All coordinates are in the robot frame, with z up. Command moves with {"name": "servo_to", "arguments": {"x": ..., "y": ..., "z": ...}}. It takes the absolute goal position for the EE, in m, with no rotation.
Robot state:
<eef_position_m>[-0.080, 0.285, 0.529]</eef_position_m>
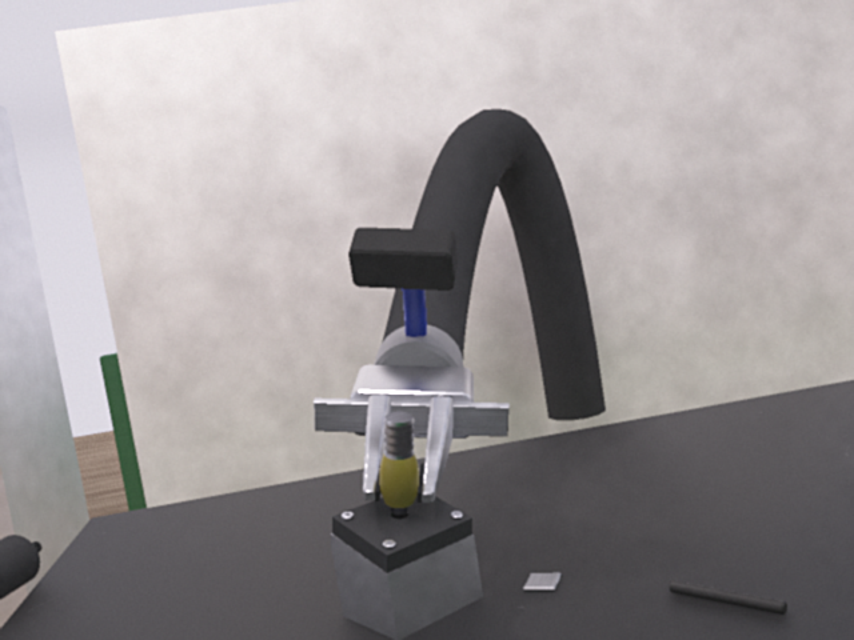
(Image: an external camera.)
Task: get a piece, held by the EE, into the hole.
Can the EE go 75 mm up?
{"name": "servo_to", "arguments": {"x": -0.080, "y": 0.285, "z": 0.604}}
